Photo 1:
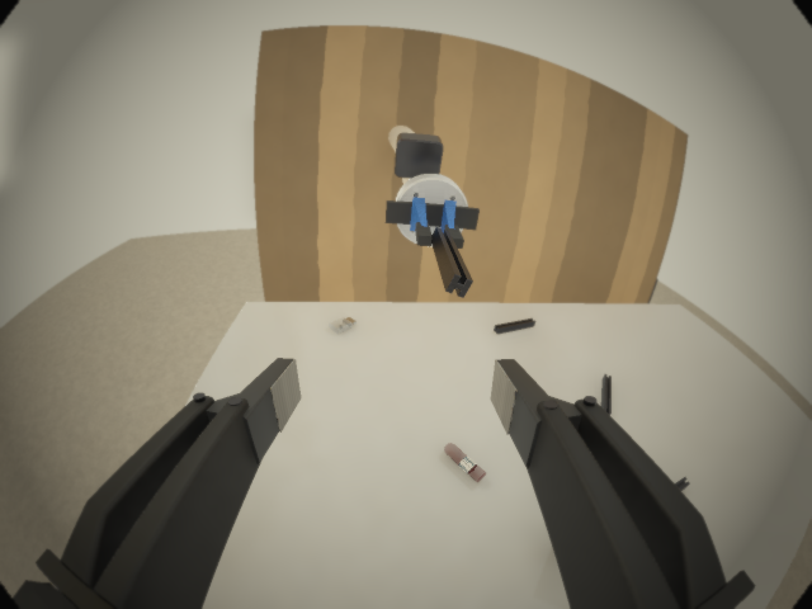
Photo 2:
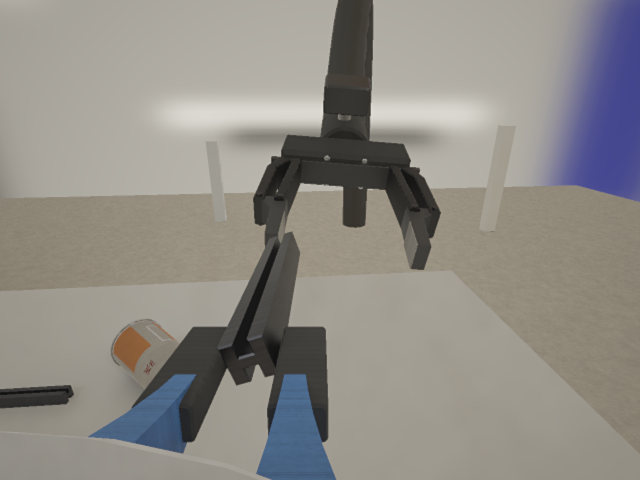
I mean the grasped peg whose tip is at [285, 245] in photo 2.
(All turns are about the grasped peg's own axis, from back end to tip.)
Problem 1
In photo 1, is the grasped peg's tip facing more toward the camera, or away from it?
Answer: toward
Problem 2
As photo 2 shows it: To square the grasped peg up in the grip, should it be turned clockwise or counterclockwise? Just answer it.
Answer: clockwise
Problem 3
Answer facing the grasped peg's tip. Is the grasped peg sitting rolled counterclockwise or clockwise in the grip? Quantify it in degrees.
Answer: 19° clockwise
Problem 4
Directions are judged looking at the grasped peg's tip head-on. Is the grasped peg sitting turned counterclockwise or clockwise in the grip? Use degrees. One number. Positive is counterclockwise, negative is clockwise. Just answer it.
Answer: -19
